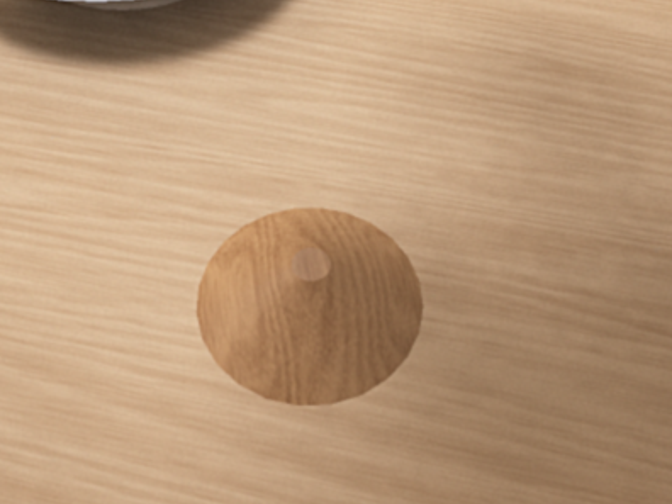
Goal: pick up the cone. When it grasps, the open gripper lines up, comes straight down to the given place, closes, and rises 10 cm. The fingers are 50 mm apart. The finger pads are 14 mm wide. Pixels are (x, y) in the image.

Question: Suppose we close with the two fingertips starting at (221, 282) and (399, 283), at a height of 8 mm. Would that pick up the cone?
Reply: No
